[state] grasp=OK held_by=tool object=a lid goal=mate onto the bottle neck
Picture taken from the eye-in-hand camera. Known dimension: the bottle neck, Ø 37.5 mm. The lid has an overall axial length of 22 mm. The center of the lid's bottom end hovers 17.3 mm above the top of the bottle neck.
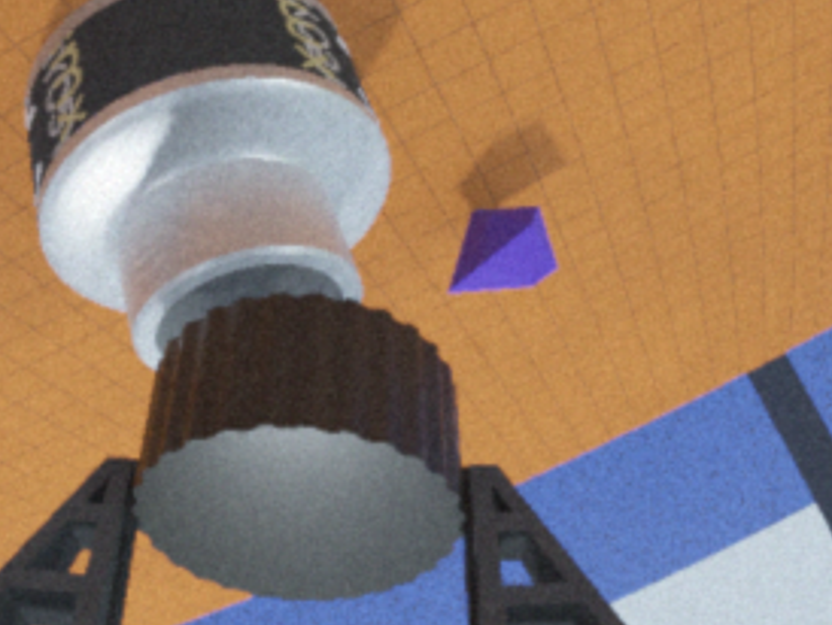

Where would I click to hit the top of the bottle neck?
(250, 323)

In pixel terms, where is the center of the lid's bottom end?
(305, 397)

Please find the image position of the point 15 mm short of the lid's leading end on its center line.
(299, 482)

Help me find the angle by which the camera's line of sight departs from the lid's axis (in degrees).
51 deg

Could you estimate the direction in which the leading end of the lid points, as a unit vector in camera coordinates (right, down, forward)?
[-0.01, -0.64, 0.77]

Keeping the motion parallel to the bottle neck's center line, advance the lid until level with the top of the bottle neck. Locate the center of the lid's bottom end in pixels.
(275, 302)

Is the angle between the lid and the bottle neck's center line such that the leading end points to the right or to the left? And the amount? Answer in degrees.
right, 17 deg

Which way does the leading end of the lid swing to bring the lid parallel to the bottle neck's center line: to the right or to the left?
left

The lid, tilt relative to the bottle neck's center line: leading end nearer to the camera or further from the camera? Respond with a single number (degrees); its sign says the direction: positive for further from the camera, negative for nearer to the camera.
14

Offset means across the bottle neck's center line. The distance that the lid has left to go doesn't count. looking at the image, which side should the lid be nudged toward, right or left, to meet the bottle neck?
left

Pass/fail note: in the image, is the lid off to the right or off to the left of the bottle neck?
Off to the right

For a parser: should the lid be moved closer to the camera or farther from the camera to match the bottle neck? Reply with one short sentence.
It should be moved farther from the camera.
